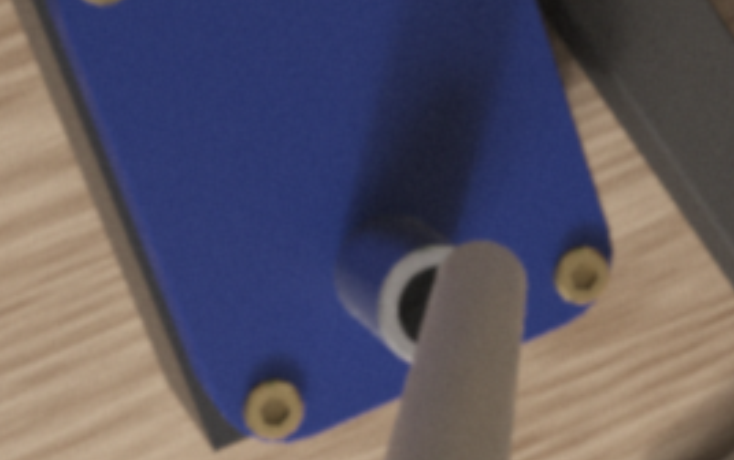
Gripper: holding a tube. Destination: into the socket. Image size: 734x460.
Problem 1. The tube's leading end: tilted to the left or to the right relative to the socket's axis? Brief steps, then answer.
Leading end at (481, 285)
50 mm back along its center line: (452, 435)
If it were straight, that would be at (689, 426)
The difference has a component of 223.3 px to the left
At about 12.63 px/mm, that's 223.3 / 12.63 = 17.7 mm
Its rear end leans asin(17.7 / 50) = 21° that way, so its leading end points to the right
Answer: Right
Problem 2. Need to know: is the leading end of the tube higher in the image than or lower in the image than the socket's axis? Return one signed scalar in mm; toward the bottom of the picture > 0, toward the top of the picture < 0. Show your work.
Leading end at (481, 285), socket at (439, 307)
Gap along the axis ≈ 15.7 mm
Pushed straight in, it lands at (434, 253)
Its miss has a component of 54.5 px toward the top of the picture
Scale that way ≈ 9.31 px/mm
Offset = 54.5 / 9.31 = 5.9 mm
Answer: -5.9
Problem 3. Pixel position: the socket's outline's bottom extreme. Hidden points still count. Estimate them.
(439, 349)
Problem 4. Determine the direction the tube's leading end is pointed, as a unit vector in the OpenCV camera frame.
[-0.01, -0.20, 0.98]
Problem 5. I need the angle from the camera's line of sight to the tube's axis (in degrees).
13
